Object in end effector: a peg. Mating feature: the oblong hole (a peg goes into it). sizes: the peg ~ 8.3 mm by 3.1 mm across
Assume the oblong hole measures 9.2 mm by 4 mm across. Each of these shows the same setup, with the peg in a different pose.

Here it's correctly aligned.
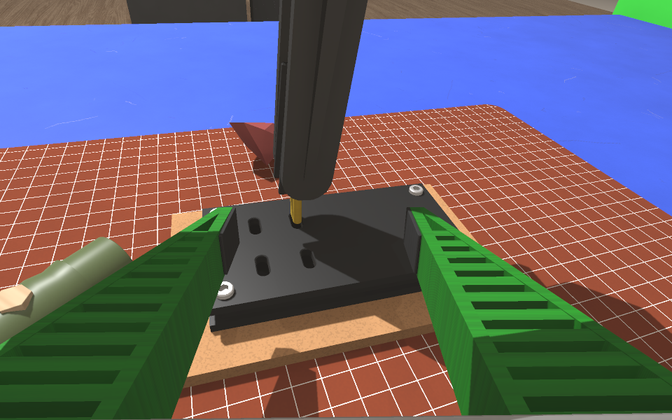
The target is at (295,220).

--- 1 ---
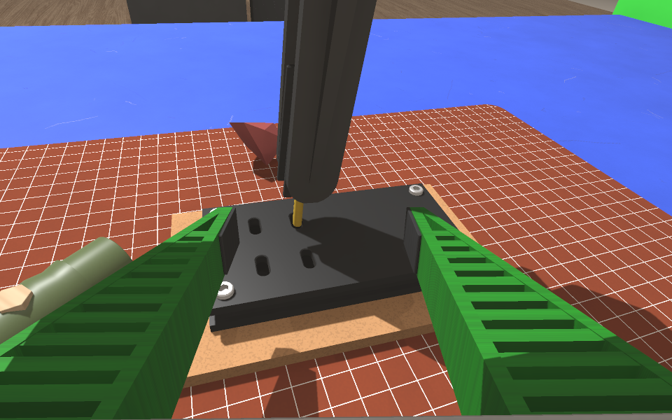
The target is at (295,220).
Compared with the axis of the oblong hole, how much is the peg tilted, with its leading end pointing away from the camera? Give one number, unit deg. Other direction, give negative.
-1

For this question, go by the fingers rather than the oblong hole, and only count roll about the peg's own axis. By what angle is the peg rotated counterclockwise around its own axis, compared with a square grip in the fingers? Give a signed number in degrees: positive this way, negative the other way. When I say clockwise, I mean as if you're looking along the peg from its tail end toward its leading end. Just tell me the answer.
-13

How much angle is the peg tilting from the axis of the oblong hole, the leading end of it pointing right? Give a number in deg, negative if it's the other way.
-4

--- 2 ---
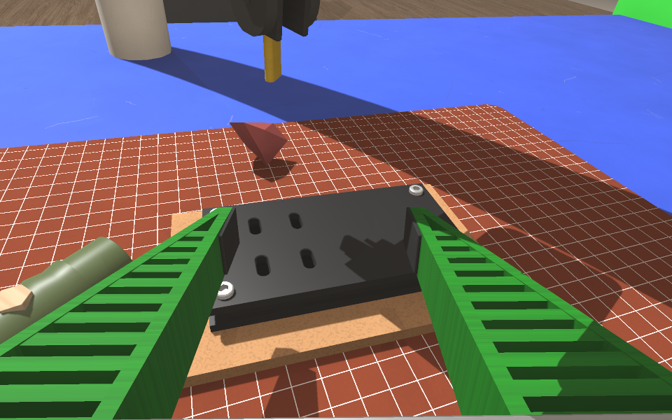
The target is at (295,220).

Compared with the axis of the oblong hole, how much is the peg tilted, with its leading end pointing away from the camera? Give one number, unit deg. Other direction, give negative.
0

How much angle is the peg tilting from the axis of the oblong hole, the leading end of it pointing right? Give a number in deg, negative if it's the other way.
0

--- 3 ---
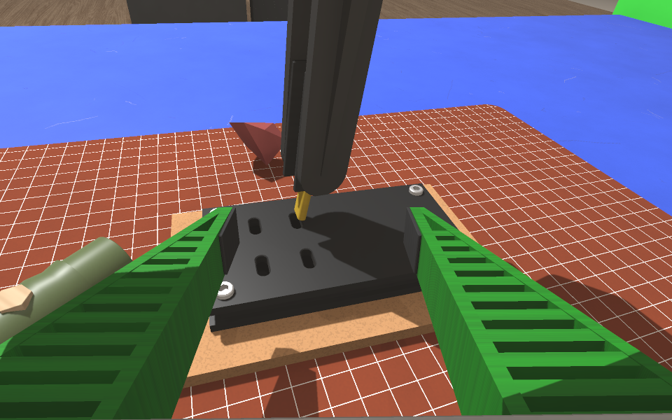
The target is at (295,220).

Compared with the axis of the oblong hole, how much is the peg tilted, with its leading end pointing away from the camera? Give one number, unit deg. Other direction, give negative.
-4

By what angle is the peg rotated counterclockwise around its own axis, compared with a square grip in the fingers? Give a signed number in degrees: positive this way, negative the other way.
-9

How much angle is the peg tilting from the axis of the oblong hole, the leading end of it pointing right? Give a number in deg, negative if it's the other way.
-10

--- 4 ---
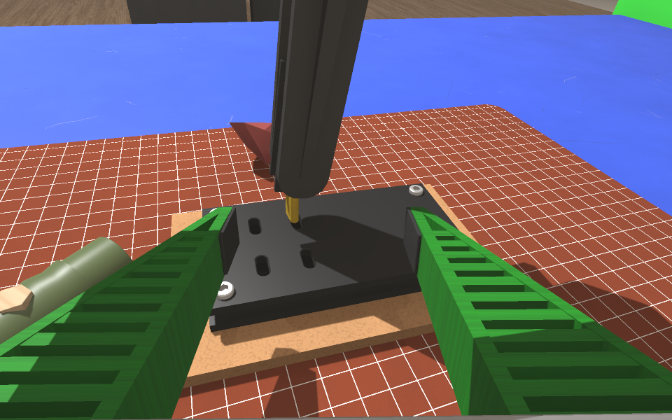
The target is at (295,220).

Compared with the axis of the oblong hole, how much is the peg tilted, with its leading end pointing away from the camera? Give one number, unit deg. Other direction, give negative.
-2

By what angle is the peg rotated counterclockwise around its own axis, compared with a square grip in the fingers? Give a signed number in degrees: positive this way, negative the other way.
7

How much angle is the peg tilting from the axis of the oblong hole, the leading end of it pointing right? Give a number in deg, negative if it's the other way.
0

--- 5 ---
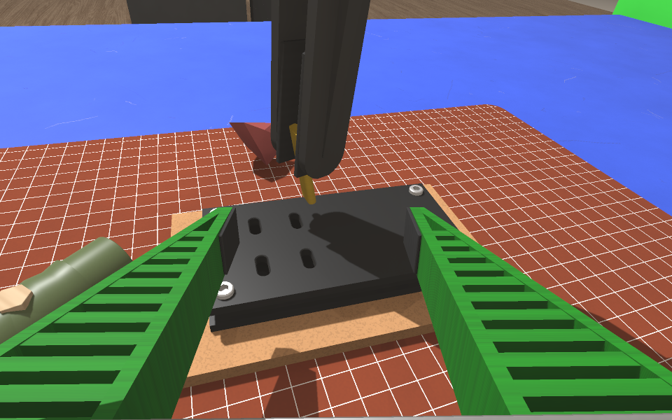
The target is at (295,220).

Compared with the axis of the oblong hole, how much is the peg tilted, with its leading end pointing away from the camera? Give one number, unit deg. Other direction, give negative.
4

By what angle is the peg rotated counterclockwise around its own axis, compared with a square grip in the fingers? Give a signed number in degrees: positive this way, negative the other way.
-14

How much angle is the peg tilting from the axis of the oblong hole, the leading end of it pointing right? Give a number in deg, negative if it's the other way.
9

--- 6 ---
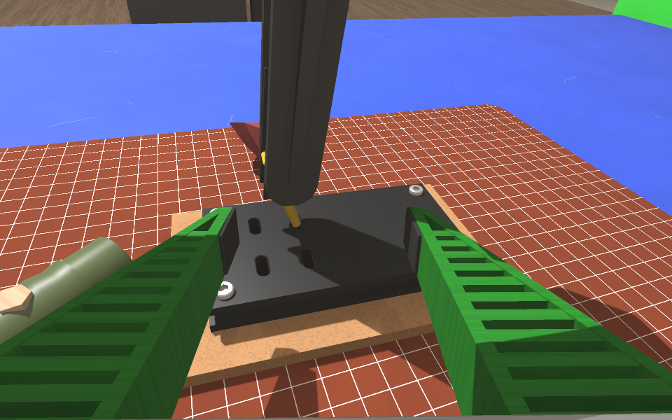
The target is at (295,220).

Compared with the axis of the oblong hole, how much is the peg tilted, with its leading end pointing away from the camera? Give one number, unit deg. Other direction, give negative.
3

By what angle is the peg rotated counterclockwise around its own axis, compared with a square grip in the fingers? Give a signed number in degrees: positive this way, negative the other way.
-2

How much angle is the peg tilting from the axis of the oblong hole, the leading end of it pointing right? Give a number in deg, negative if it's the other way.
19

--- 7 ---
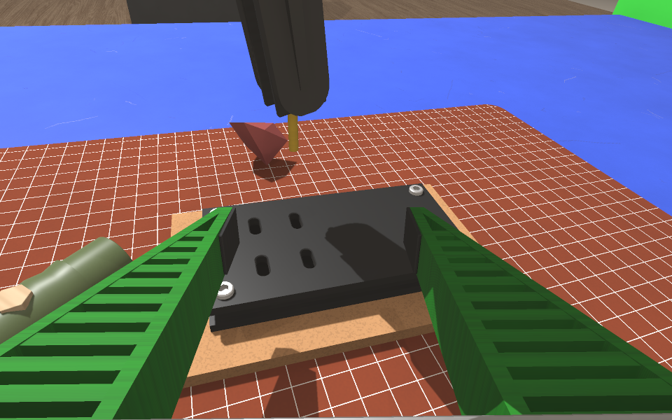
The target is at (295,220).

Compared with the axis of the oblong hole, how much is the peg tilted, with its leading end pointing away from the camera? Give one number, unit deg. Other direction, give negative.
-7

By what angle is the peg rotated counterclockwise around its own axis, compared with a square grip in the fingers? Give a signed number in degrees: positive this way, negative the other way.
-26

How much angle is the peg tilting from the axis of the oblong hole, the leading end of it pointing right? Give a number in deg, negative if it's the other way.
2
